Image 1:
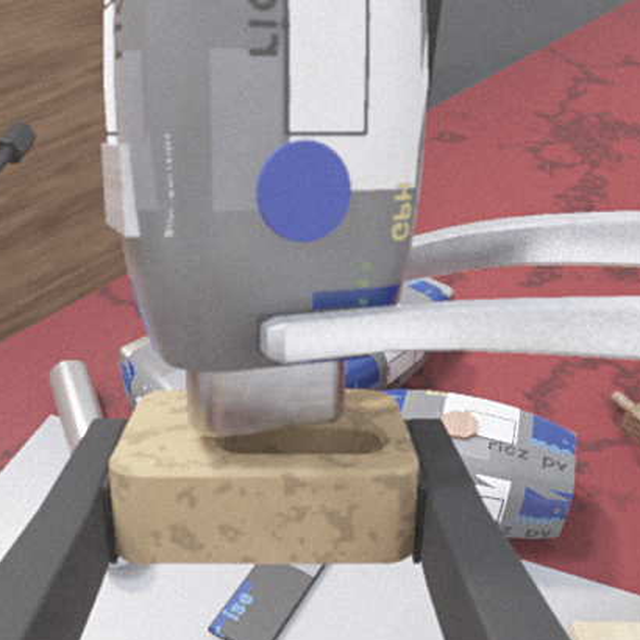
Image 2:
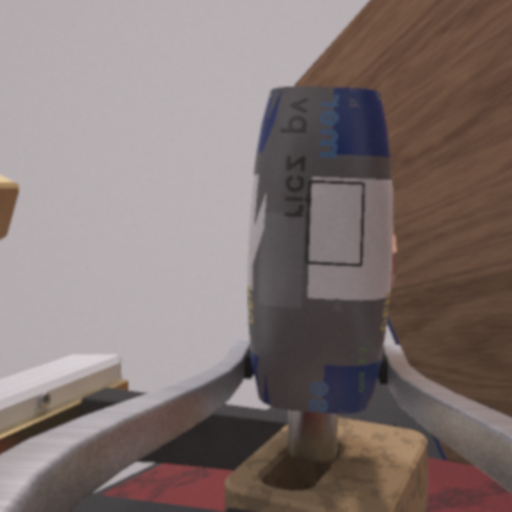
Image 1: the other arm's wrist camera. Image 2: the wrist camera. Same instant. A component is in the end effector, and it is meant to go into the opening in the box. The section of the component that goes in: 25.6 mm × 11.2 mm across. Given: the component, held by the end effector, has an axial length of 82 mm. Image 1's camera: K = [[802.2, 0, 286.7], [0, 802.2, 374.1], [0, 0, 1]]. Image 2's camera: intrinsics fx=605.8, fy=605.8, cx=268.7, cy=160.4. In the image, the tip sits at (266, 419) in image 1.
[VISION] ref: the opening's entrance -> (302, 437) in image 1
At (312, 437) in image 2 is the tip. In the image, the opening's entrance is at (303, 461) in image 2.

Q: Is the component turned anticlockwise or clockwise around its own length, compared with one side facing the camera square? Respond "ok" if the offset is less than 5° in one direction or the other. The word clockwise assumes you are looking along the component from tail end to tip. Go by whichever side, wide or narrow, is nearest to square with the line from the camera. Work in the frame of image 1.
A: anticlockwise
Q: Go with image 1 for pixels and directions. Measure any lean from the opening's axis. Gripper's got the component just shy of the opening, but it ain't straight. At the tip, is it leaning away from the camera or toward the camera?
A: Toward
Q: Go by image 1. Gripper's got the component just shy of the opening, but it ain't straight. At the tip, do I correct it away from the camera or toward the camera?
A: Away
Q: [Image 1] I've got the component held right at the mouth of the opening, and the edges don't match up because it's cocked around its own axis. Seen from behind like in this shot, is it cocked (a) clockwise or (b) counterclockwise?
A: b
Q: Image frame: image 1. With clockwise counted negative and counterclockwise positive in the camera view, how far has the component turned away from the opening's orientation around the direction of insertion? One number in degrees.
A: +20°
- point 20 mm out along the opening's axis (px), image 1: (302, 319)
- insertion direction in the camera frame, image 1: [0.00, 0.95, 0.33]
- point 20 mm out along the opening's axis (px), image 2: (303, 373)
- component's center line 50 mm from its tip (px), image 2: (319, 228)
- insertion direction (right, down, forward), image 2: [0.00, 1.00, -0.05]
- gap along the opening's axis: 0.3 cm
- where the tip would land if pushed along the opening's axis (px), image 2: (312, 451)
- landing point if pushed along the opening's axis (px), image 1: (267, 437)
